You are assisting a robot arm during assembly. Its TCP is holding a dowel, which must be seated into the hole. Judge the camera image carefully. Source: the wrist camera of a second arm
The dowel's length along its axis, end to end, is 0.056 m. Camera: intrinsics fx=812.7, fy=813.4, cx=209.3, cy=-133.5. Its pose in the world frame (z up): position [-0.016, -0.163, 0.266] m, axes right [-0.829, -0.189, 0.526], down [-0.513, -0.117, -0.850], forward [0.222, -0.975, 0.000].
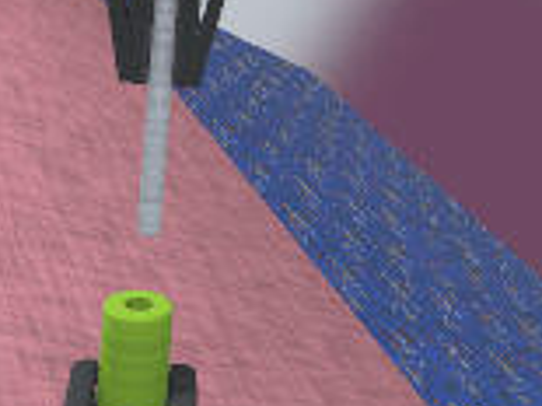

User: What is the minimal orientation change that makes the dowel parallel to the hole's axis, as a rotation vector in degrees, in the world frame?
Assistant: [0, 0, 0]
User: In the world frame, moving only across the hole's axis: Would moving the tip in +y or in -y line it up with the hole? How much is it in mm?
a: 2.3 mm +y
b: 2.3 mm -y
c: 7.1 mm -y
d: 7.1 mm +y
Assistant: d
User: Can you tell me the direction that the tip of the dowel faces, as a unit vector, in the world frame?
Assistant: [-0.47, 0.00, -0.88]
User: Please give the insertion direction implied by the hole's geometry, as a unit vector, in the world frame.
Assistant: [-0.47, 0.00, -0.88]
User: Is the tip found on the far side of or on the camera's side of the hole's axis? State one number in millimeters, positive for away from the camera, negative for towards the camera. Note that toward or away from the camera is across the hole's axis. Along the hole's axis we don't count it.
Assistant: 7.1
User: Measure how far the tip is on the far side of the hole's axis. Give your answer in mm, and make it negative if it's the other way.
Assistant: 7.1
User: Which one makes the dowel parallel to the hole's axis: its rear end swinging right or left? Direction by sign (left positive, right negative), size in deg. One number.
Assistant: 0
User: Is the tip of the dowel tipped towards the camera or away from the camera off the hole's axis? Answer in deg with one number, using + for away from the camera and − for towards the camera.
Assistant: 0
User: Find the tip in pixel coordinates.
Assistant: x=148, y=233
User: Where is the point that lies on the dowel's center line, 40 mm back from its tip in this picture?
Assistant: x=164, y=29
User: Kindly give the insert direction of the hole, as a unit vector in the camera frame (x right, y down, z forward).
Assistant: [-0.07, 0.99, -0.10]
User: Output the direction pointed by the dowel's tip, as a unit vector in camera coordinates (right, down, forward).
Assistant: [-0.07, 0.99, -0.10]
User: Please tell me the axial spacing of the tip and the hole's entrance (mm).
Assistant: 10.6 mm
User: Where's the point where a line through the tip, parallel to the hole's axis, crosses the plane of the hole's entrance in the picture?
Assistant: x=144, y=288
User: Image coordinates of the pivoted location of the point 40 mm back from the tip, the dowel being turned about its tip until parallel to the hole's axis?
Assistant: x=164, y=29
